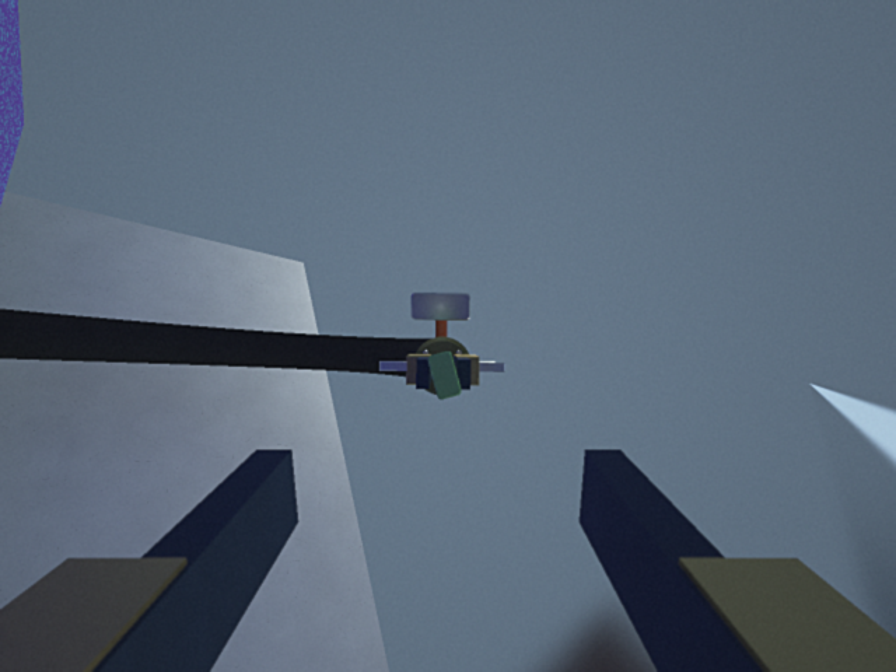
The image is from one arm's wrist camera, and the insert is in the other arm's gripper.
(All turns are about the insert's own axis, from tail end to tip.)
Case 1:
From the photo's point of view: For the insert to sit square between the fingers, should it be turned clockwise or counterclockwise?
Clockwise

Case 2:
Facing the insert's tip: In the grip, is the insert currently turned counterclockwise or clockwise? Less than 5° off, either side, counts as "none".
Counterclockwise

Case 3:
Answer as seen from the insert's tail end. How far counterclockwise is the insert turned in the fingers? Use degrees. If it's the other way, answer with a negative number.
-16

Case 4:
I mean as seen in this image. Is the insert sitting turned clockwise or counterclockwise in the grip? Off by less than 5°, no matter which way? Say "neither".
Counterclockwise
